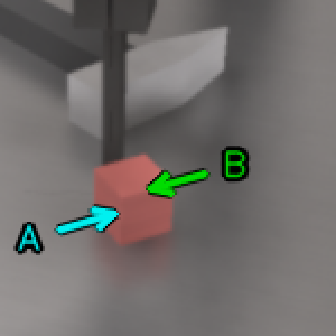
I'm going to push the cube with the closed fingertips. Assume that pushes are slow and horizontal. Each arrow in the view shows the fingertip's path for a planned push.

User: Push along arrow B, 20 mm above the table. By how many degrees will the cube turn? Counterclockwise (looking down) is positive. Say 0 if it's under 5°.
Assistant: -37
